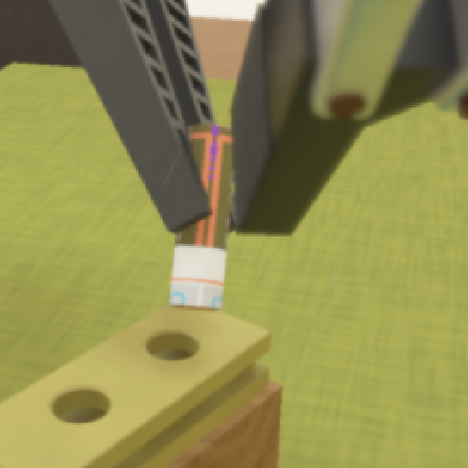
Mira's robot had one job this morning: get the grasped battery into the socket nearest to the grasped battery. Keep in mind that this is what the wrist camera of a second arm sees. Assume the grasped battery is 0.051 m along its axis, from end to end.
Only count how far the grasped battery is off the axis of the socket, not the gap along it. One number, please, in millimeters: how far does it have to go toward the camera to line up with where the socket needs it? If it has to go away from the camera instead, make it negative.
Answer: -8.0 mm

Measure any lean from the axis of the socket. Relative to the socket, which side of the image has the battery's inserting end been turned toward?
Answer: Left

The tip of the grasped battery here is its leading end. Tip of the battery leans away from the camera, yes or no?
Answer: No

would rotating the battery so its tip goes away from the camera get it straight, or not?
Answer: yes
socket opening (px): (172, 344)
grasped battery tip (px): (195, 308)
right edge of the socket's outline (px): (199, 344)
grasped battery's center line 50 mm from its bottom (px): (212, 131)
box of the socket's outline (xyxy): [146, 330, 199, 358]
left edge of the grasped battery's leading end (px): (169, 305)
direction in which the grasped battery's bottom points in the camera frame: [-0.10, 0.99, -0.11]
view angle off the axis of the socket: 57.4 degrees
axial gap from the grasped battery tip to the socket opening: 16.7 mm
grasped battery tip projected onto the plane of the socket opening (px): (194, 359)
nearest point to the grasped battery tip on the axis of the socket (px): (172, 294)
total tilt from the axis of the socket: 34.8 degrees
